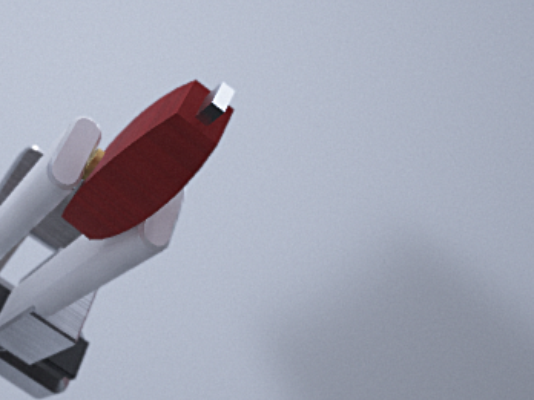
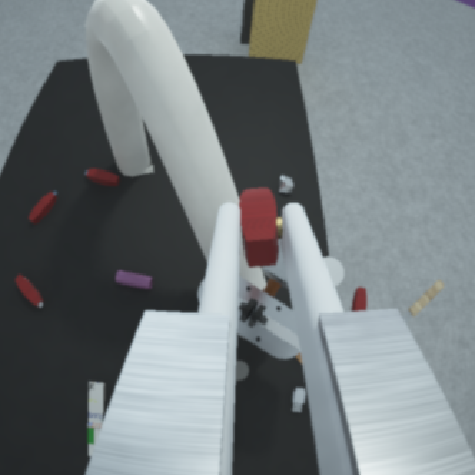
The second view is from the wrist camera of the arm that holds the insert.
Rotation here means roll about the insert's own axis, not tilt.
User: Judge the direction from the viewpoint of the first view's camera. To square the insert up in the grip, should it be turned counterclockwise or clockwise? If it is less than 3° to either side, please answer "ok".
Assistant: Counterclockwise
